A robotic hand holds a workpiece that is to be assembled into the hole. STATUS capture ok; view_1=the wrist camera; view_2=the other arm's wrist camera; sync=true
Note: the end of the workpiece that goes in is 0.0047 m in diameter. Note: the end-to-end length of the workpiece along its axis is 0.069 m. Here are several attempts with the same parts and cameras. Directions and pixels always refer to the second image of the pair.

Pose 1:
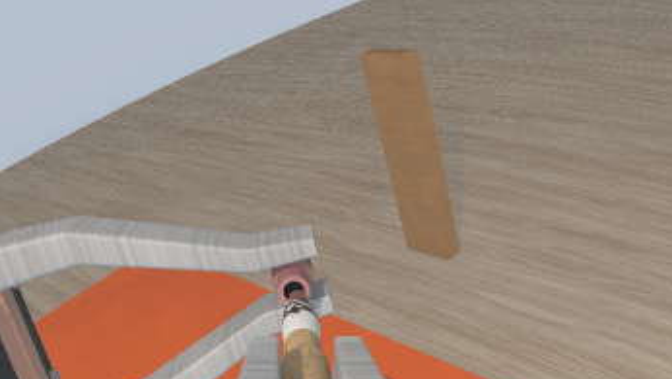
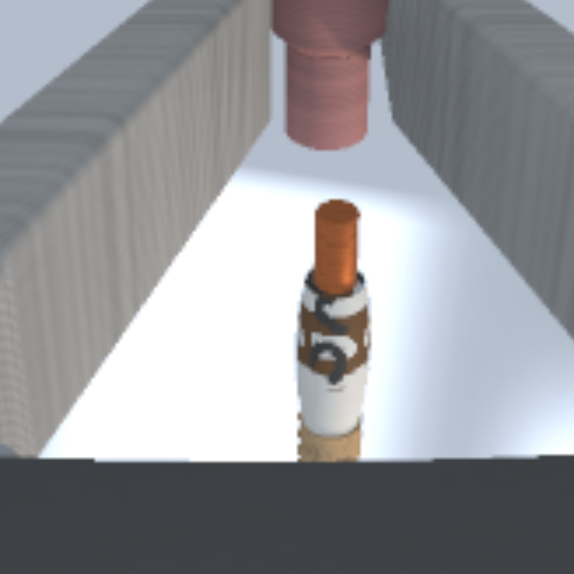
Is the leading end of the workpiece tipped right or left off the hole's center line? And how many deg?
0°

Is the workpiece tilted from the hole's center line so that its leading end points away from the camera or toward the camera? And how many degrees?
0°
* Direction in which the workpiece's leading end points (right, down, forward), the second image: [0.00, -0.89, -0.45]
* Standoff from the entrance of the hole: 0.0110 m

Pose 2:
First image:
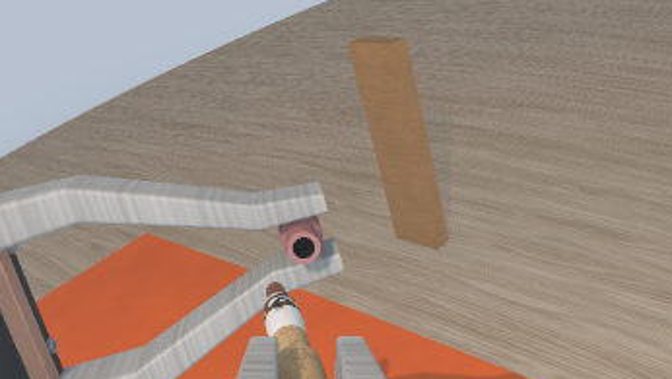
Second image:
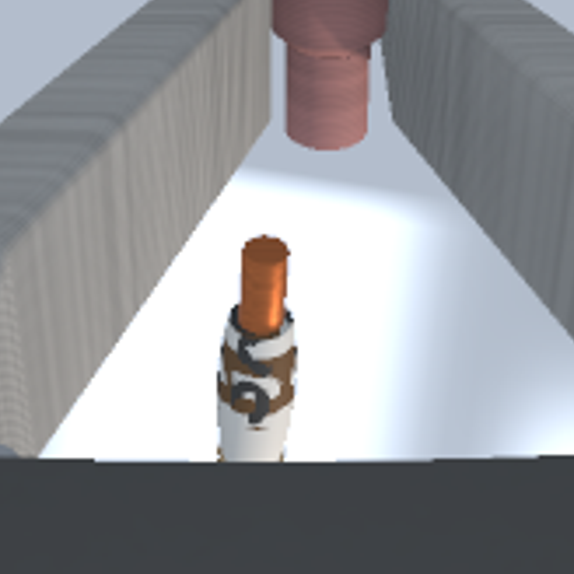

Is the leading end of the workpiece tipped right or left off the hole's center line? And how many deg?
Right, 3°

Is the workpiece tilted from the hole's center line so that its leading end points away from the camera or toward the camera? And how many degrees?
Toward, 4°
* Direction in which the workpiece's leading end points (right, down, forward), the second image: [0.06, -0.86, -0.50]
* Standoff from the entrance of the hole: 0.0083 m

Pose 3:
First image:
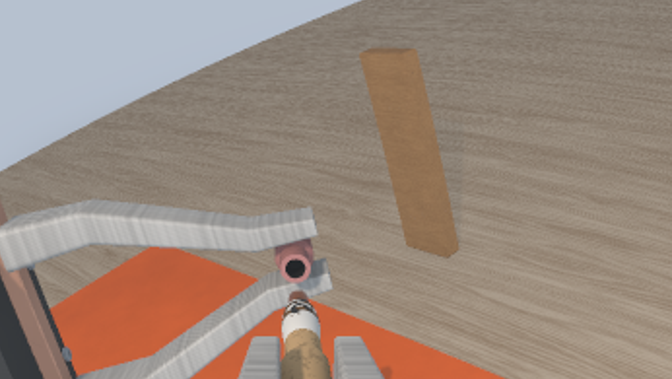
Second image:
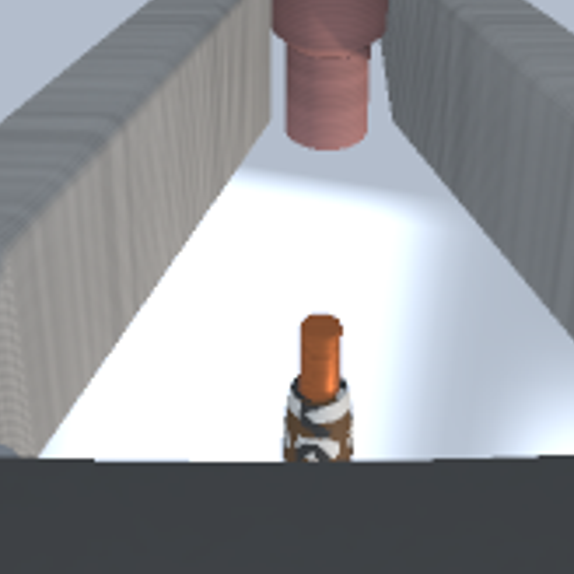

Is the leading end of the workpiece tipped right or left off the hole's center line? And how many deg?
0°

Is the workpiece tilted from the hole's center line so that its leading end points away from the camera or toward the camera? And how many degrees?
0°
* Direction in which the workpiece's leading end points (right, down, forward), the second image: [0.00, -0.89, -0.45]
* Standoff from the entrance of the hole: 0.0257 m

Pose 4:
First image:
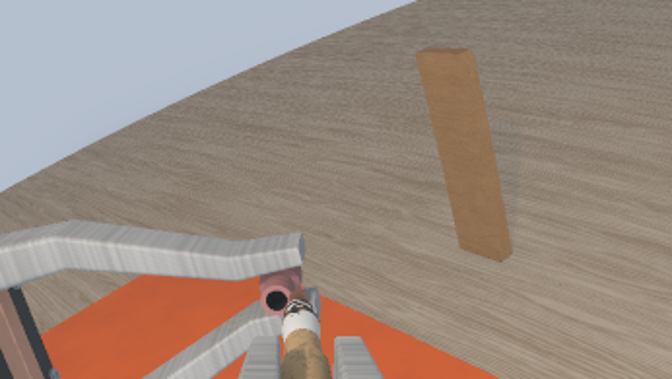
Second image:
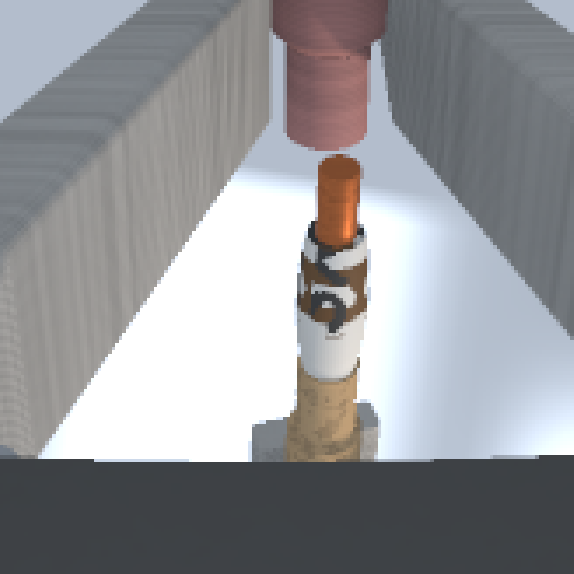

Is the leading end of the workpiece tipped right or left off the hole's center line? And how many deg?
Right, 1°

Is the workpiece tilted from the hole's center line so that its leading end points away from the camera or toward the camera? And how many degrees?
Toward, 4°
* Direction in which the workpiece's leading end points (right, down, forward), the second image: [0.02, -0.86, -0.51]
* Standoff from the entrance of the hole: 0.0090 m
